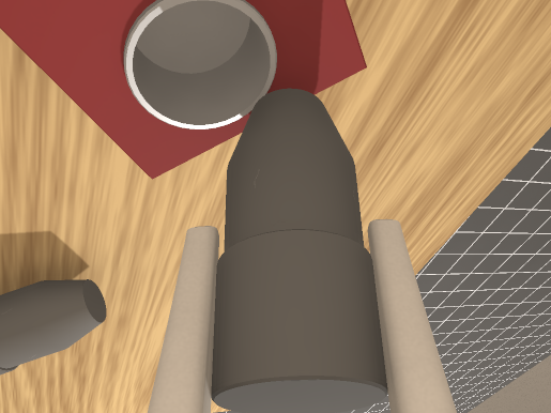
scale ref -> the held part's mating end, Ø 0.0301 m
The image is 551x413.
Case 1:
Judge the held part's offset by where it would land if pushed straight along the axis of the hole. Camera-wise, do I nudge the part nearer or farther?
nearer
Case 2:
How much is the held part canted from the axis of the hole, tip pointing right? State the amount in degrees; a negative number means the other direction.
14
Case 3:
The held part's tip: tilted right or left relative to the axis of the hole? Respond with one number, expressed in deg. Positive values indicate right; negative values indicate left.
14
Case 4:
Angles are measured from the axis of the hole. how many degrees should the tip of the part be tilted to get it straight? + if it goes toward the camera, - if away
-6°
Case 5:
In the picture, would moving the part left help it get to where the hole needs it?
Yes
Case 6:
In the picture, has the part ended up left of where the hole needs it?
No
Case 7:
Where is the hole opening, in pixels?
[203, 69]
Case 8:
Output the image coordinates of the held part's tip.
[288, 116]
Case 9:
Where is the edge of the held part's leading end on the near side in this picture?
[280, 89]
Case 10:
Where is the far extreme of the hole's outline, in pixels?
[224, 120]
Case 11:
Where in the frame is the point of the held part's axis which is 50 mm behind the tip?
[295, 300]
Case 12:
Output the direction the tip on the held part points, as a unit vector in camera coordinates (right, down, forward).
[-0.03, -0.89, 0.46]
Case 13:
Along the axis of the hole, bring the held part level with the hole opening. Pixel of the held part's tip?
[286, 110]
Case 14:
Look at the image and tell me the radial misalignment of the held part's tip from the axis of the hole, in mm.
24.4 mm
